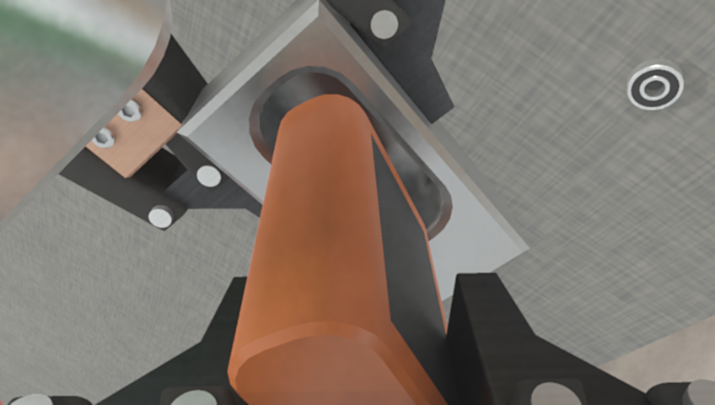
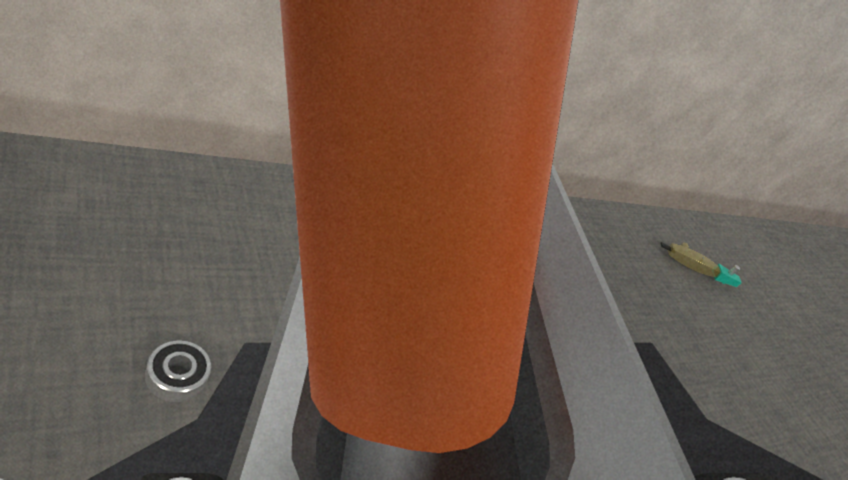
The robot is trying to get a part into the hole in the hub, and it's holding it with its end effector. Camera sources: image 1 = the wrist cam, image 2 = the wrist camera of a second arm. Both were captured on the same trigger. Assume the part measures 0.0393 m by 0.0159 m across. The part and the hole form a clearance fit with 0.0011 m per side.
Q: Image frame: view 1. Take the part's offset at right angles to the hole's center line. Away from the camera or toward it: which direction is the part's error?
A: Away from the camera.
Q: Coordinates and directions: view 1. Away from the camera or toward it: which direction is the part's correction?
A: Toward the camera.
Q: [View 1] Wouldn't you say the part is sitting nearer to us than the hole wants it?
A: No
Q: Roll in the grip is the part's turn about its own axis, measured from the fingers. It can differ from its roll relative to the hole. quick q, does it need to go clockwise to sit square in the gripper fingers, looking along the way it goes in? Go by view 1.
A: yes
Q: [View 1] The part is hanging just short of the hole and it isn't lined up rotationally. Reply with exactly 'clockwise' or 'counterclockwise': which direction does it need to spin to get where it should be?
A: counterclockwise
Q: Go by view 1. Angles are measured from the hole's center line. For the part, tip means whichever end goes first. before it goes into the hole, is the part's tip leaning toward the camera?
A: yes
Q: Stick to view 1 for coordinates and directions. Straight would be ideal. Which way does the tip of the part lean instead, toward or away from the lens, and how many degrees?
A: Toward the lens, 1.9°
